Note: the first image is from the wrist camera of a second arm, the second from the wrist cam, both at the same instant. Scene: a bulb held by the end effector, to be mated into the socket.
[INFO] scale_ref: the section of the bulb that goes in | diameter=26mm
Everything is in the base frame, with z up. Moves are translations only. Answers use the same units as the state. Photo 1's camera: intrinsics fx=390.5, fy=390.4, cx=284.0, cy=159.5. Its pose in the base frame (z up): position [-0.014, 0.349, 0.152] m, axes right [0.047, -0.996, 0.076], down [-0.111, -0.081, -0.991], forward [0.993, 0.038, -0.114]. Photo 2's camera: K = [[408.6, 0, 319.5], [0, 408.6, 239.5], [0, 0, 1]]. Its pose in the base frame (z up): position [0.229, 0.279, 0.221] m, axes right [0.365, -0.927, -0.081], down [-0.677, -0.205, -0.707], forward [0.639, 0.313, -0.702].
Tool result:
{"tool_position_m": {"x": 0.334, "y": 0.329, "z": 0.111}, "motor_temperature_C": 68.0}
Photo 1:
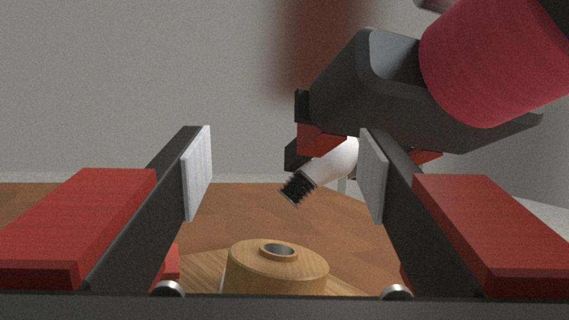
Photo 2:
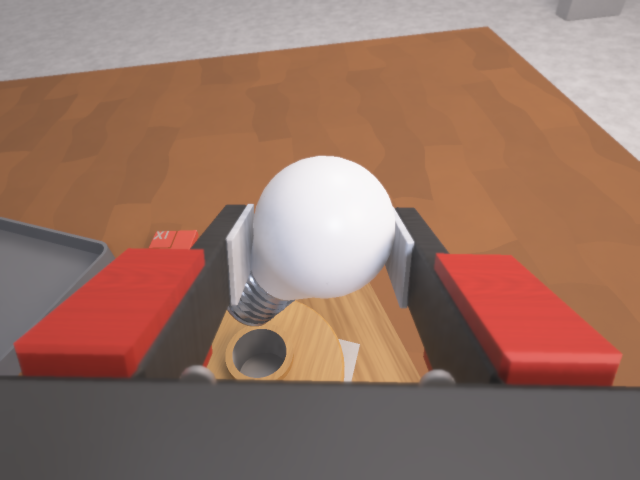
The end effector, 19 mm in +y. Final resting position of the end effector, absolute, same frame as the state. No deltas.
{"x": 0.334, "y": 0.348, "z": 0.111}
